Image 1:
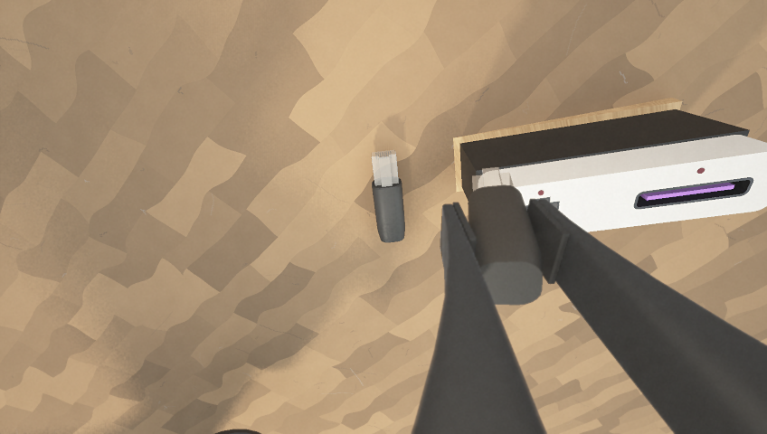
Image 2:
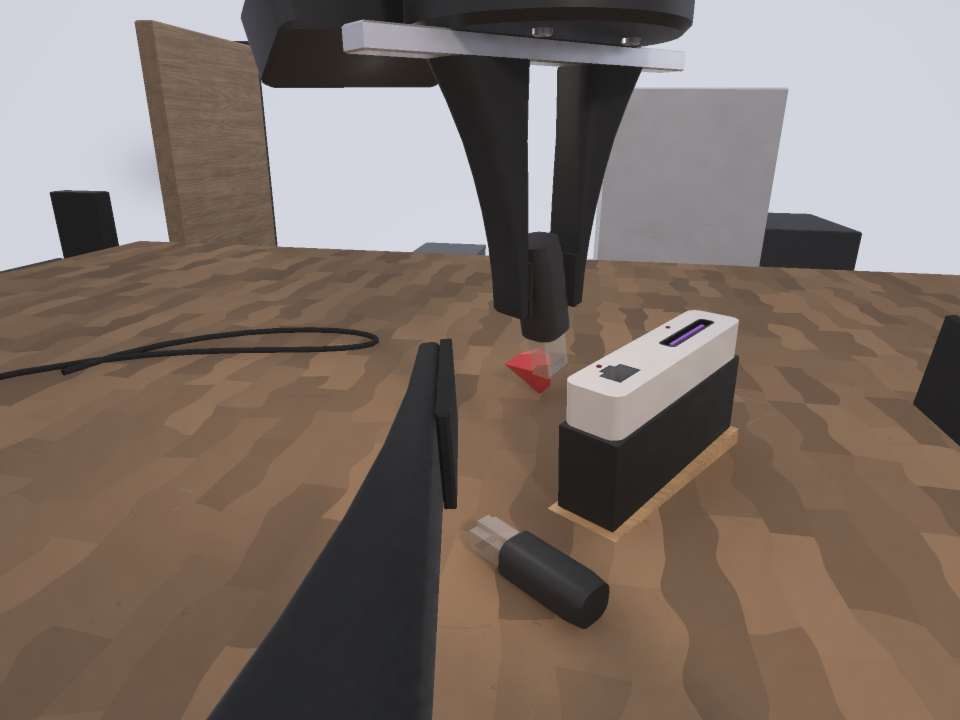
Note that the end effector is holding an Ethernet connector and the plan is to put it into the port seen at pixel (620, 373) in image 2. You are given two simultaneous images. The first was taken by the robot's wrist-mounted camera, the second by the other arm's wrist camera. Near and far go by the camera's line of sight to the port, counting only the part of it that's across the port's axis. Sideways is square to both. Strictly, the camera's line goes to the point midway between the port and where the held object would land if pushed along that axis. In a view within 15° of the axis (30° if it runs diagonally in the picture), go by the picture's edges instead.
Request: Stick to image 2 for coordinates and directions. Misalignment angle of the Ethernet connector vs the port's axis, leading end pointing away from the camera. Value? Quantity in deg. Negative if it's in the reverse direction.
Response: 9
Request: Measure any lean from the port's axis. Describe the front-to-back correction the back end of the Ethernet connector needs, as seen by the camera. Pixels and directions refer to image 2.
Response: Leaning away from the camera
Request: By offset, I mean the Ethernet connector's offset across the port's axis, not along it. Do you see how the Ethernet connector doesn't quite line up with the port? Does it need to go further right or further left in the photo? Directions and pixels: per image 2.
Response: It needs to go further right.
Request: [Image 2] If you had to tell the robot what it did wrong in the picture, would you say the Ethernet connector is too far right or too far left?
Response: I'd say it's too far left.
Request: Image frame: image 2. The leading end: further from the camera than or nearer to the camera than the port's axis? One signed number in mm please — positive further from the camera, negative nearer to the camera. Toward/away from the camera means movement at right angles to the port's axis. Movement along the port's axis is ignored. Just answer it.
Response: -5
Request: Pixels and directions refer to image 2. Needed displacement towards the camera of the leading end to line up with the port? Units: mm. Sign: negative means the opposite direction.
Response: -5
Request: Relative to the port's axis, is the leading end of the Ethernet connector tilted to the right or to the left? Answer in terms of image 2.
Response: Right
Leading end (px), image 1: [490, 182]
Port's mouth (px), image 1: [538, 213]
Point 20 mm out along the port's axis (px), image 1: [565, 246]
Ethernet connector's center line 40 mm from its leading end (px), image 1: [503, 262]
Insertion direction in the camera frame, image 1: [0.02, -0.51, 0.86]
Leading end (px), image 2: [550, 368]
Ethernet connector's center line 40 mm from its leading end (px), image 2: [537, 261]
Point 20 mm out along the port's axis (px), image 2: [623, 318]
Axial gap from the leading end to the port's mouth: 3 mm
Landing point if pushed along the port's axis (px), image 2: [550, 377]
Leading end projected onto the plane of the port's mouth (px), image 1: [488, 178]
